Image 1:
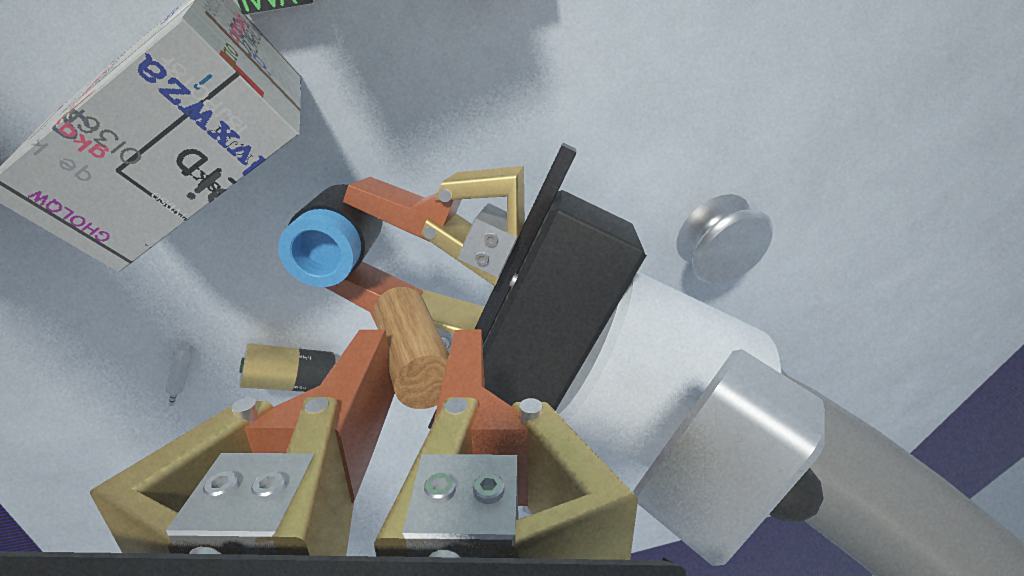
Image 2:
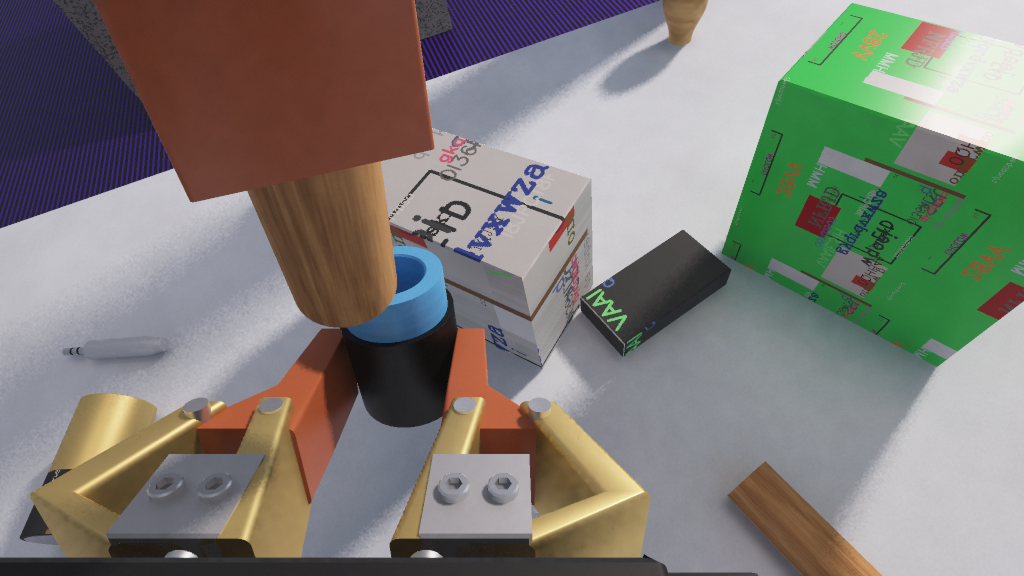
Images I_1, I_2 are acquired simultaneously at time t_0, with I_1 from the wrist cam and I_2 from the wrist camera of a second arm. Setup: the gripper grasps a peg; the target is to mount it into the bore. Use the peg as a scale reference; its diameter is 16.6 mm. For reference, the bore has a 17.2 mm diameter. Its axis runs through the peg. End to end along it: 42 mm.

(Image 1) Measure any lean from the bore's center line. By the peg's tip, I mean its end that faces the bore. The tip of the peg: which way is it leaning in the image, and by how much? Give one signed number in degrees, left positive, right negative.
20.3°
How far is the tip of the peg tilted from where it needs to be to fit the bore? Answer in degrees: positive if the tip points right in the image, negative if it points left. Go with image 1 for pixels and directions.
-20.3°
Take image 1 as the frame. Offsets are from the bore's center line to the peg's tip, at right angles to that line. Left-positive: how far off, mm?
-32.7 mm
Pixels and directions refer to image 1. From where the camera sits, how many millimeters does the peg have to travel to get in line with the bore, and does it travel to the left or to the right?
32.7 mm, to the left
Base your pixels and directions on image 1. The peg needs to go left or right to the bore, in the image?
Left
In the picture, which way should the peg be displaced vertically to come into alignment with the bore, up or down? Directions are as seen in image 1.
Up
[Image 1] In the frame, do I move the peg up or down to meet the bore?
up
